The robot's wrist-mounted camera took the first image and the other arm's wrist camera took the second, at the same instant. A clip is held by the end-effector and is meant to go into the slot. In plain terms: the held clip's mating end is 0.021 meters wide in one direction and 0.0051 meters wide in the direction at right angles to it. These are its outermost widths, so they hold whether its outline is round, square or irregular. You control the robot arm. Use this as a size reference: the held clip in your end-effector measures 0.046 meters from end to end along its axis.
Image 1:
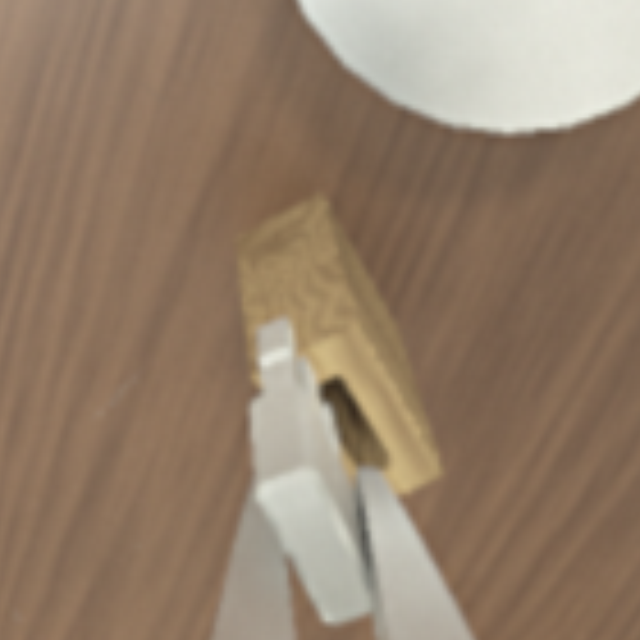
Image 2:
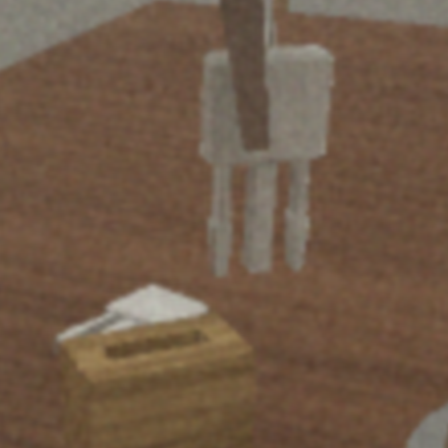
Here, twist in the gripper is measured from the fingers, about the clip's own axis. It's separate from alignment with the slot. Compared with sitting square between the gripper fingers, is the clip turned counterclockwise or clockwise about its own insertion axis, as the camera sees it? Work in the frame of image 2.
Counterclockwise
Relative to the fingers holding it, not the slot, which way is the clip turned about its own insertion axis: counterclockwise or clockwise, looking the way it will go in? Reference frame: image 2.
Counterclockwise
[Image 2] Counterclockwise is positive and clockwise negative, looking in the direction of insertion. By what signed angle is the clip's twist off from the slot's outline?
-5°
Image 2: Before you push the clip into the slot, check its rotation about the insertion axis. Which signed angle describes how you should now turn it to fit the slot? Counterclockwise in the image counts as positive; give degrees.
+5°
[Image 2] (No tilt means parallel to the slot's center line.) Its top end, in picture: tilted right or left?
right
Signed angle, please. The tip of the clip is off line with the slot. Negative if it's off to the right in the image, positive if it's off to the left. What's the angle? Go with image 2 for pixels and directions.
2°
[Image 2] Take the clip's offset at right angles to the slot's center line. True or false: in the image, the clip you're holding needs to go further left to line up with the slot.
True
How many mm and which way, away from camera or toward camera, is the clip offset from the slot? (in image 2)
10 mm away from the camera.
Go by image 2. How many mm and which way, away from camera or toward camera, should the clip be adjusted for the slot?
10 mm toward the camera.
